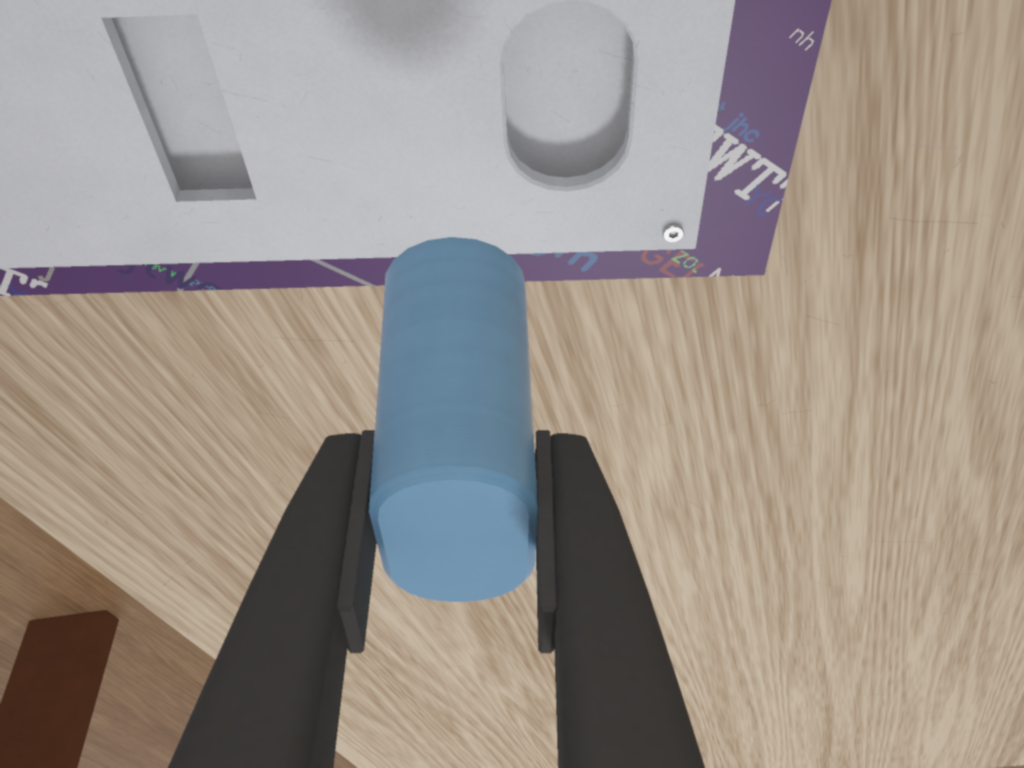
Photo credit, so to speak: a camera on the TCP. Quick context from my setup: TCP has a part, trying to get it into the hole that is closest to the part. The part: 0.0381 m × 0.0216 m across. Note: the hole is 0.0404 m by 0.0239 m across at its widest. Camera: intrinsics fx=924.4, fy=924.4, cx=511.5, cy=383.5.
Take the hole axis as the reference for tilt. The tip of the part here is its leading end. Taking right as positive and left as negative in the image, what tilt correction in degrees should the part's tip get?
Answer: 2°

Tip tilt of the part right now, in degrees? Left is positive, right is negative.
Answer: +2°

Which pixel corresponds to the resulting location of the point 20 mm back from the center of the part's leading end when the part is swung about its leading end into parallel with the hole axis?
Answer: (453, 416)

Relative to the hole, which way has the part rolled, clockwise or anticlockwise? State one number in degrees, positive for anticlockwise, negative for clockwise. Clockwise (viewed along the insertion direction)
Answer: -2

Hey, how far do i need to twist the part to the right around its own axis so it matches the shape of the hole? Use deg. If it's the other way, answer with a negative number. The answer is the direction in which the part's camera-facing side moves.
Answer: -2

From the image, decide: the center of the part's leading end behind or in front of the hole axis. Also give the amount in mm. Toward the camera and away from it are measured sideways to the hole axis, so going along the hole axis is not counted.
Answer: 6.4 mm behind

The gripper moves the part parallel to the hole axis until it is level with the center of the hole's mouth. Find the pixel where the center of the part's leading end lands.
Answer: (466, 133)

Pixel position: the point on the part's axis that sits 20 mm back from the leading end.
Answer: (457, 419)

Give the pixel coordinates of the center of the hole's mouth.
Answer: (568, 104)

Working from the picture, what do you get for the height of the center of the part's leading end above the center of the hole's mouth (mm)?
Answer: 48.7

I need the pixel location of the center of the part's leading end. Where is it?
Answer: (457, 317)

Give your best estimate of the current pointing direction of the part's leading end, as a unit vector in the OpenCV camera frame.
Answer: [-0.03, -0.80, 0.60]

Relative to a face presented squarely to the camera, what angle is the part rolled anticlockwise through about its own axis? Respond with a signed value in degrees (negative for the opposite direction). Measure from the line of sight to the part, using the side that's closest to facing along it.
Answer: +3

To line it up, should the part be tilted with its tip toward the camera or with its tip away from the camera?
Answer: Tilt it 2° with its tip away from the camera.

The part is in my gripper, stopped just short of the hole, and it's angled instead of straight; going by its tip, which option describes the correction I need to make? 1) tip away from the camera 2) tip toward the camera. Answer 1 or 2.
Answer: 1
